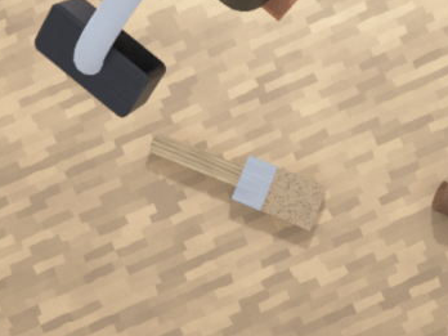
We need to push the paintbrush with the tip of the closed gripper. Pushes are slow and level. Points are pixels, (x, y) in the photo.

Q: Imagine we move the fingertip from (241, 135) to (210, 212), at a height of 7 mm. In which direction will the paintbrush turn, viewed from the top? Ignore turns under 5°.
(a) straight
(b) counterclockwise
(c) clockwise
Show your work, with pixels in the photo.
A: In the photo, it goes mostly down.
The center of mass is at (246, 179).
The push's line passes left of the center of mass.
Pushing down, left of the center of mass, turns it counterclockwise.
Answer: b
